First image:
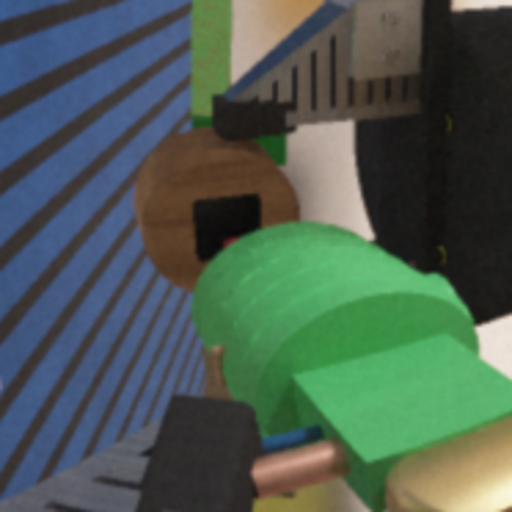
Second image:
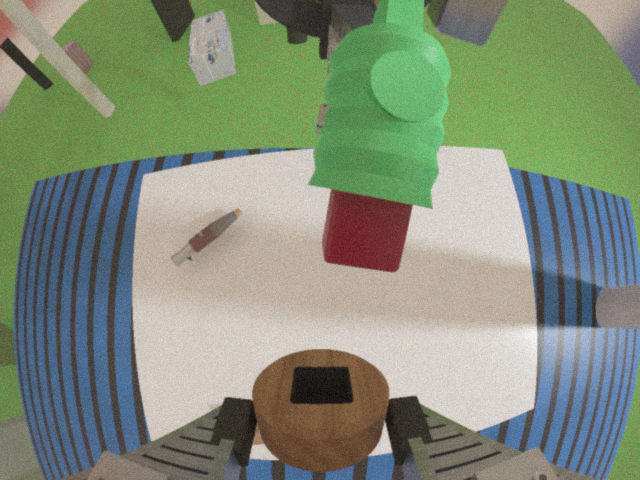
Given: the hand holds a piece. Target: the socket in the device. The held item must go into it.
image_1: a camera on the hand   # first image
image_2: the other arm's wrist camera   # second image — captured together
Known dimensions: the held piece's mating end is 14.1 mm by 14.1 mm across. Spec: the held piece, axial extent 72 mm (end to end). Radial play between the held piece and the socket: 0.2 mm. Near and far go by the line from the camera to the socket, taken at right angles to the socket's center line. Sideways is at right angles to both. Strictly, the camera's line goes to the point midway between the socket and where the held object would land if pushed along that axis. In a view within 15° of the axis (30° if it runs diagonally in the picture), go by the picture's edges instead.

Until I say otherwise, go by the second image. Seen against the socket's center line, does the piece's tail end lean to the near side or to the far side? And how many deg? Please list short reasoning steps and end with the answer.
If it were straight, the piece would be seen about 76° from end-on
It's seen about 76° from end-on
Its tail end leans 76 - 76 = 0°
Answer: 0°
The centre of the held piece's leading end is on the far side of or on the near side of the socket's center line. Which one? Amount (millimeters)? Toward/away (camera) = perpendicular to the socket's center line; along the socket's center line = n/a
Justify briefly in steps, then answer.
The second image: tip at (356, 258), socket at (321, 383)
The first image: tip at (268, 271), socket at (228, 228)
Let g be the gap along the axis, d the offset away from the second image's camera, and s the offset to the right in the second image
s ≈ 7.1 mm
In the second image it looks 24.3 mm out along the axis: 0.75 g + 0.66 d - 0.05 s = 24.3
In the first image it looks 2.4 mm across the axis (right is positive): -0.9 d + 0.44 s = 2.4
Solving: g = 32.2 mm, d = 0.8 mm
Answer: far side, 0.8 mm
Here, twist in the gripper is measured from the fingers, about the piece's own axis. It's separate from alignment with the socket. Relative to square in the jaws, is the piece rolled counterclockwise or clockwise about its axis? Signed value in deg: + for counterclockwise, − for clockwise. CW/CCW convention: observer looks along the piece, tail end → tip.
5
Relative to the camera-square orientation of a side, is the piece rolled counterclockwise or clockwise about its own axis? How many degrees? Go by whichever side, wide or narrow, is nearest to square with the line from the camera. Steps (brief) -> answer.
Across its tip, its midline runs from (323, 253) to (387, 262)
Square to the camera, that would run from (324, 251) to (388, 264)
So it's rolled about 12° counterclockwise
Answer: counterclockwise, 12°
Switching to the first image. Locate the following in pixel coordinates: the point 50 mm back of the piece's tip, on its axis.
(407, 410)
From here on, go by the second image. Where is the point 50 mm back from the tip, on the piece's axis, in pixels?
(393, 31)
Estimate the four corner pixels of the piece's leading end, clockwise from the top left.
(322, 245), (379, 254), (396, 273), (324, 262)
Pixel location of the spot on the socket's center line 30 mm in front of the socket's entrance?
(320, 268)
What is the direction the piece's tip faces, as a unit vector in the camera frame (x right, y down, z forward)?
[-0.16, 0.96, 0.21]
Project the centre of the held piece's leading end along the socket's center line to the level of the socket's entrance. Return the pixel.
(350, 382)
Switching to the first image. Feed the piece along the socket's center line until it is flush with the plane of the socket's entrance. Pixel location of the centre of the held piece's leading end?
(225, 197)
